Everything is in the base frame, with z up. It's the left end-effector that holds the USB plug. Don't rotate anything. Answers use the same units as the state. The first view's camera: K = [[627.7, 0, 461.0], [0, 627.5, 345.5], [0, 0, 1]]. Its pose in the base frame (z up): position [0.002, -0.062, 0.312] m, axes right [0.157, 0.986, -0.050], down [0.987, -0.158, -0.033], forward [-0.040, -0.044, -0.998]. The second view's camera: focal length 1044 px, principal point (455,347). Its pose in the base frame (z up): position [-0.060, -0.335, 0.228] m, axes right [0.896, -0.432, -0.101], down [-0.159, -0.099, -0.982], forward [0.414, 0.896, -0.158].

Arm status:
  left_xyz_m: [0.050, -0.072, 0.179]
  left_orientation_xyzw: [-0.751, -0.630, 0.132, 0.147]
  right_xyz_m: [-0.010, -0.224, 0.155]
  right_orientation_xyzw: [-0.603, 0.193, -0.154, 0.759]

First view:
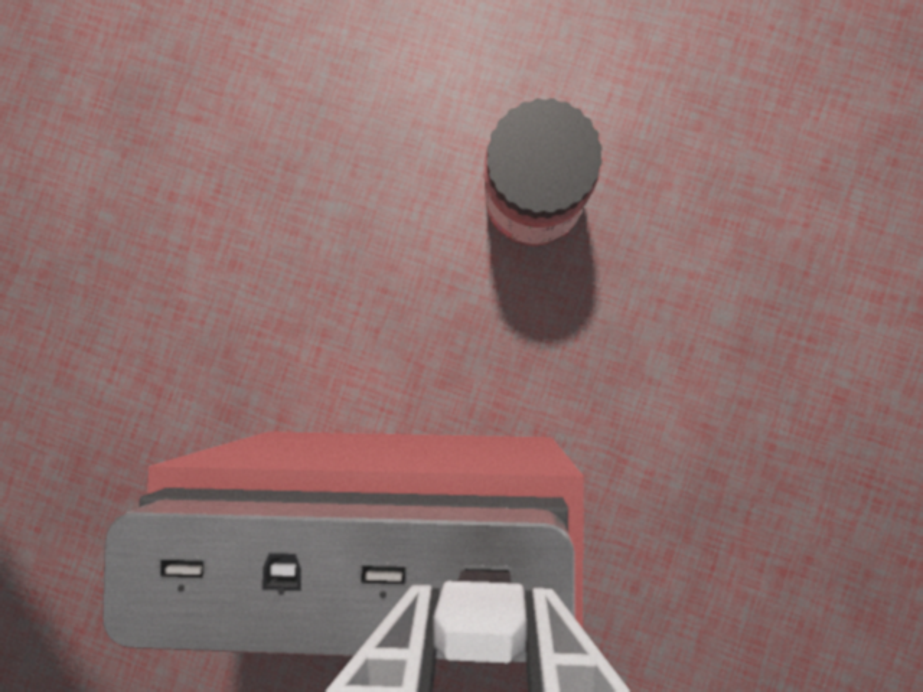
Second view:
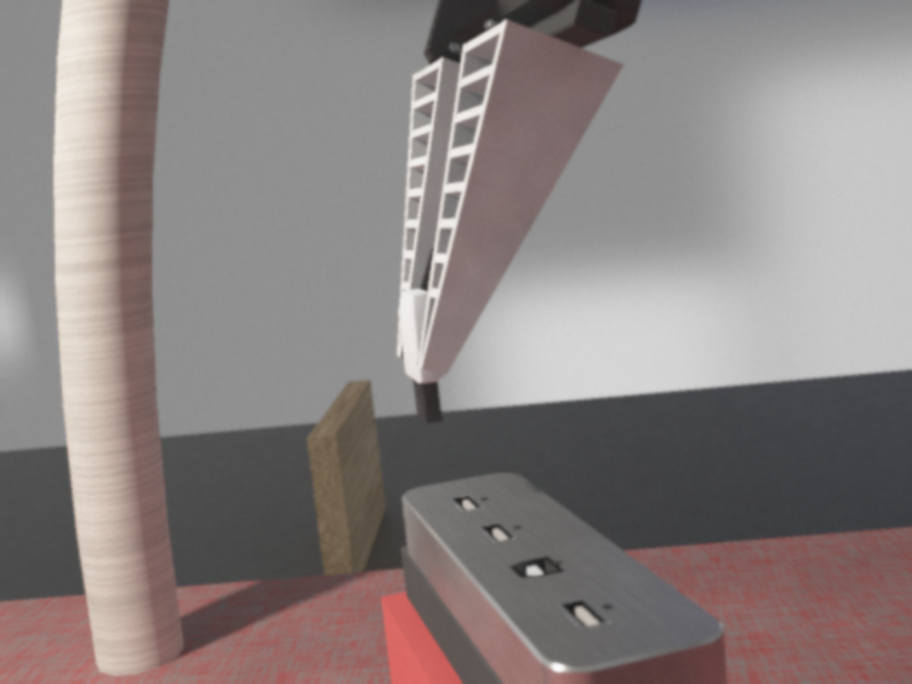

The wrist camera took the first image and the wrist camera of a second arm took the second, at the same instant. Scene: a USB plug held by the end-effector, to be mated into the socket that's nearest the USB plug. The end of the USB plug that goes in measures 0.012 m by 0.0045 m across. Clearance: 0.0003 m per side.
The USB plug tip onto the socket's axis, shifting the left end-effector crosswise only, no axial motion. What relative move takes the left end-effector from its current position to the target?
[0.008, -0.001, 0.000]
